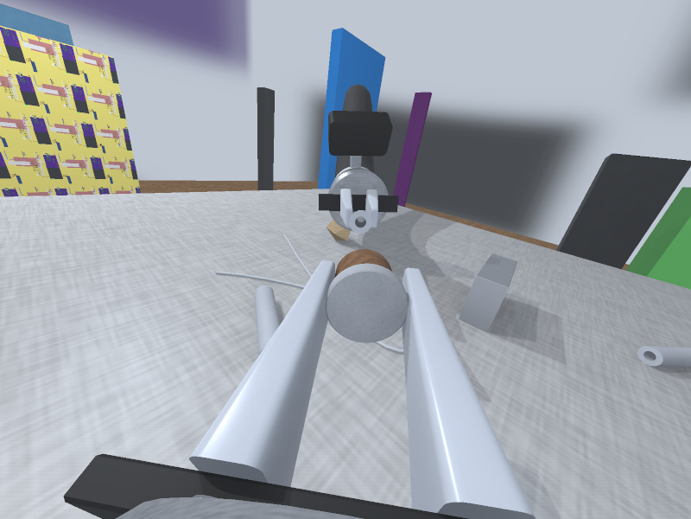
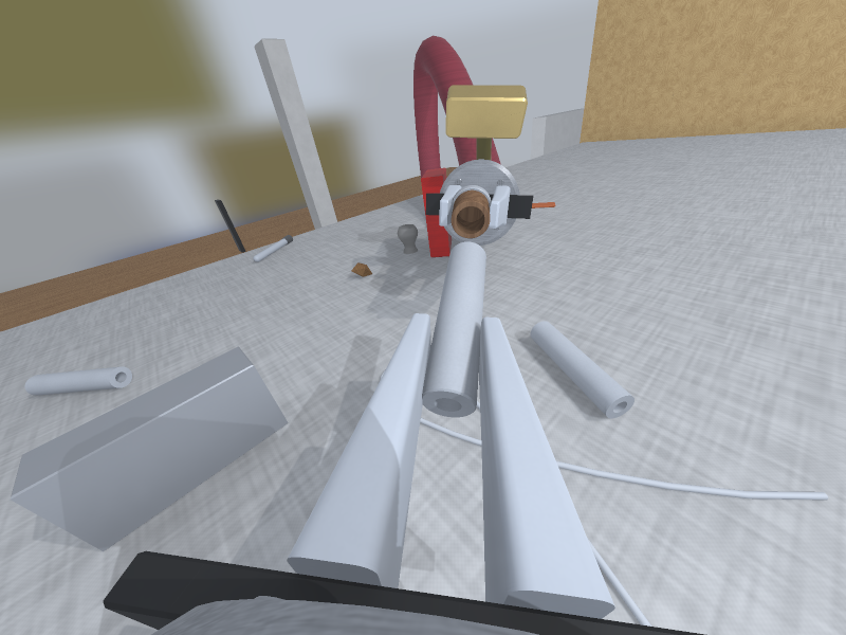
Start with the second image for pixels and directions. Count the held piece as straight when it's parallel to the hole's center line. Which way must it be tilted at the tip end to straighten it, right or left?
left
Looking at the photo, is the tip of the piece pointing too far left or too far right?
It's pointing too far right.
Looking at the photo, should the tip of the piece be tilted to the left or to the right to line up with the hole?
To the left.
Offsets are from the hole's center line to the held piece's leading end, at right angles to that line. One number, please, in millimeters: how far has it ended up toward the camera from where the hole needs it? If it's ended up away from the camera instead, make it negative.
+10 mm
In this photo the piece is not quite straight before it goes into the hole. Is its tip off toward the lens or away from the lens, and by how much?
Toward the lens, 7°
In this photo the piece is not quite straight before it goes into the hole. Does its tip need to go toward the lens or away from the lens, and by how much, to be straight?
Away from the lens, 7°
